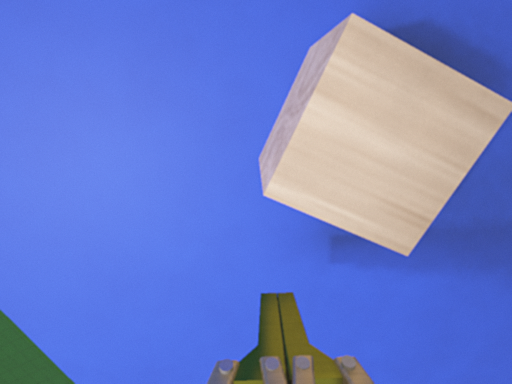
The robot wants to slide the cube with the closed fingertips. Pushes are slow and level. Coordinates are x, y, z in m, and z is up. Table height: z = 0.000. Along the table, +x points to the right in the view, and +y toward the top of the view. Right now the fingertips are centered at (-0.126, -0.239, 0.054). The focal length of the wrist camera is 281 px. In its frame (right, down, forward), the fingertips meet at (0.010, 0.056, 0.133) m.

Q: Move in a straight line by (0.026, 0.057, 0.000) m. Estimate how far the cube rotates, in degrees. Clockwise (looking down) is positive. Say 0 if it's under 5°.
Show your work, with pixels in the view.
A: The push goes from (276, 309) to (343, 197).
In the view, it goes mostly up.
The center of mass is at (352, 138). Projected to the push's height, it's at (372, 147).
The push's line passes through the center of mass.
Pushing up, through the center of mass, slides it with almost no turn.
Answer: 0

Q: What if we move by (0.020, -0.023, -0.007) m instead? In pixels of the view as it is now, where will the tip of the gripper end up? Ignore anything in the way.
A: (312, 334)

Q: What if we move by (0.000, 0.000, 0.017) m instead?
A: (280, 339)

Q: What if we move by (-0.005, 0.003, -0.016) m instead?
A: (264, 283)

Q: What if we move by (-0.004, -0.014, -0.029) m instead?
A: (264, 294)
